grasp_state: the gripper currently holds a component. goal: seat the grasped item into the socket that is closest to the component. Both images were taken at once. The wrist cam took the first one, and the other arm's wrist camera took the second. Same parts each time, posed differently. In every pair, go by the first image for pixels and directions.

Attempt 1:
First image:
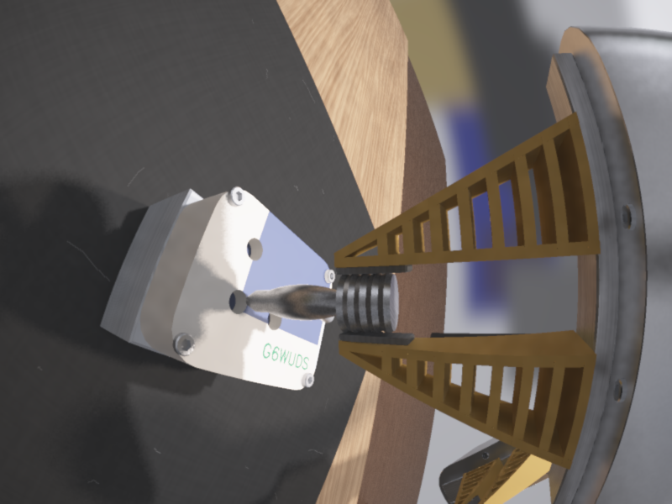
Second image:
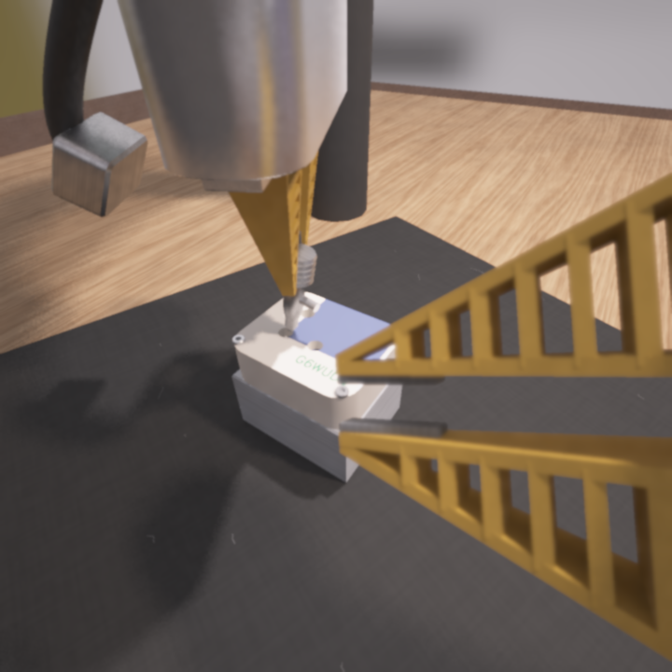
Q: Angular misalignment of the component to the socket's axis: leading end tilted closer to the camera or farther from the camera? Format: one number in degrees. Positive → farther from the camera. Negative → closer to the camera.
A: -10

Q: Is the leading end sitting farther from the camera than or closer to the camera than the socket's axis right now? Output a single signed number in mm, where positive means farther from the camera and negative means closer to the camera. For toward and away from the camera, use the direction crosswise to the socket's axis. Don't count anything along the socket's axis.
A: 2.9

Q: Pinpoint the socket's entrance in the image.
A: [238, 301]

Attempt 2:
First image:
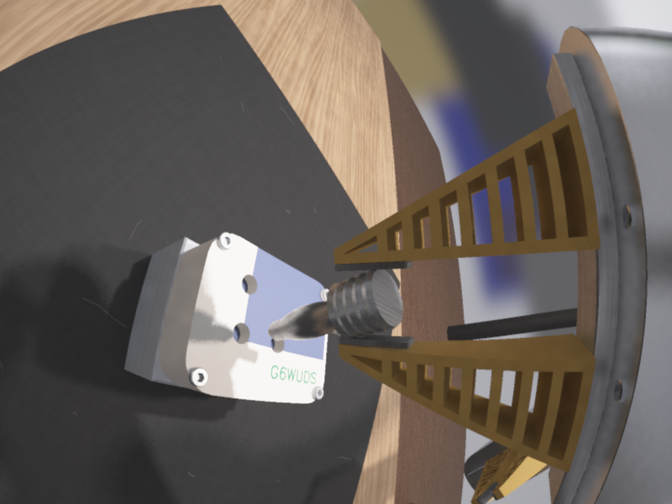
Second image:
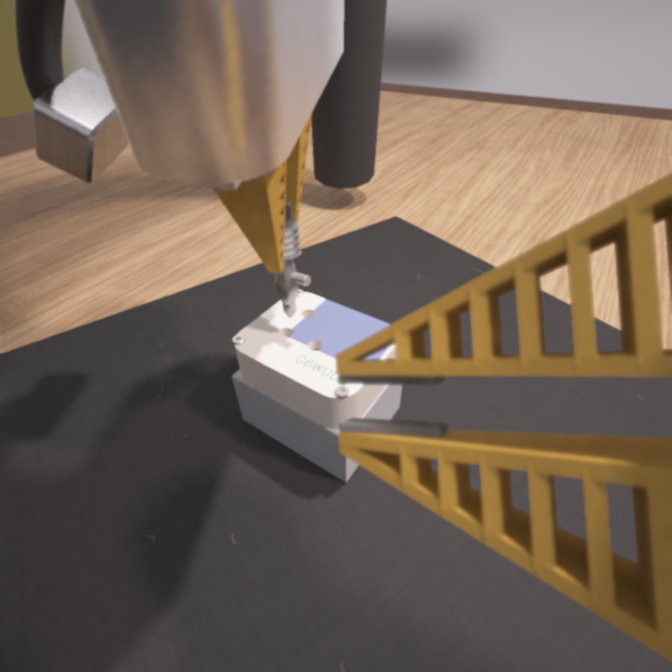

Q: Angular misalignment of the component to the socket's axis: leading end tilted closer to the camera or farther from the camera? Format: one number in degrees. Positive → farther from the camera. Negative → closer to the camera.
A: 4

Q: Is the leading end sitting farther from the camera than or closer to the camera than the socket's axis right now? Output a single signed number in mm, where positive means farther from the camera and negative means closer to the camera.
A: 4.1

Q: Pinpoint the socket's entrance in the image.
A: [241, 333]
